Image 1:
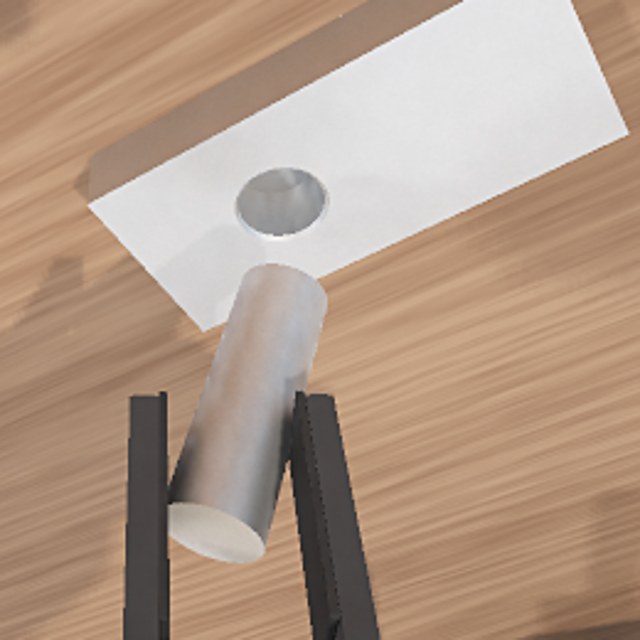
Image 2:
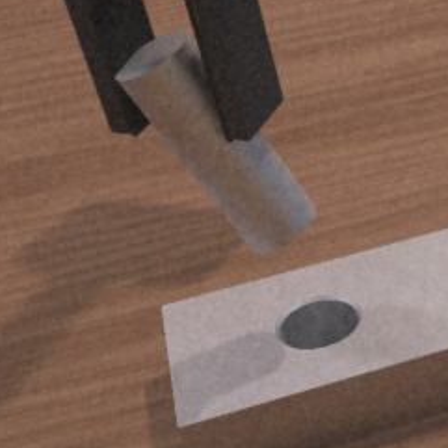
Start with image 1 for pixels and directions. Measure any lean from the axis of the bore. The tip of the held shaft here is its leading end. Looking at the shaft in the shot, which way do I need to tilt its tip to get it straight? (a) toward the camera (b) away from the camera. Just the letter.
b
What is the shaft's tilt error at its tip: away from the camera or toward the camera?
The tip is off by 3° toward the camera.
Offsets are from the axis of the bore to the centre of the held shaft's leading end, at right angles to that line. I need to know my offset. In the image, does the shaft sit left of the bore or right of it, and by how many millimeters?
Left of it, 2.4 mm
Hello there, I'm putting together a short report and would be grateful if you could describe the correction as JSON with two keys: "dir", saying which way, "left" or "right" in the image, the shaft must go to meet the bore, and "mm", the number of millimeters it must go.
{"dir": "right", "mm": 2.4}
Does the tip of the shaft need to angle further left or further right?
Further left
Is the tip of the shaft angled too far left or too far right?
Too far right
